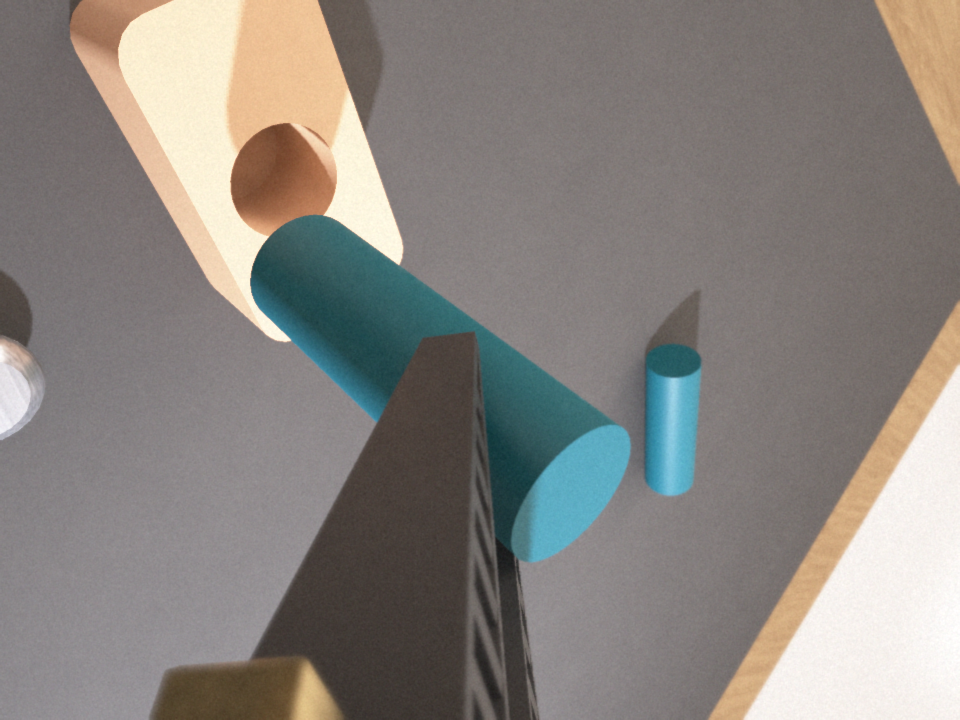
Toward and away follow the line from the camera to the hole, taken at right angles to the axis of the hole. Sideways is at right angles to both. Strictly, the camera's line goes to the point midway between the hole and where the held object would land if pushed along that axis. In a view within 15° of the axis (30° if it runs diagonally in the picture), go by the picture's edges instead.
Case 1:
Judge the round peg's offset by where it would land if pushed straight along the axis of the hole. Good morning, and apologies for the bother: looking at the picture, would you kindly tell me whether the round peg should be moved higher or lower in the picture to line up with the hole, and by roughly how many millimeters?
Higher, by 15.8 mm

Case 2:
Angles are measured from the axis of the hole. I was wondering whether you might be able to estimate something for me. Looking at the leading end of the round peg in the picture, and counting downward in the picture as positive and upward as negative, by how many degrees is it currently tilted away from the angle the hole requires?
-3°

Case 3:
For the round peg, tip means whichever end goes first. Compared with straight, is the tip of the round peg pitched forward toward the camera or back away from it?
The tip is pitched forward toward the camera.

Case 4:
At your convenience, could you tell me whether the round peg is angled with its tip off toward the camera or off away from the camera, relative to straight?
Toward
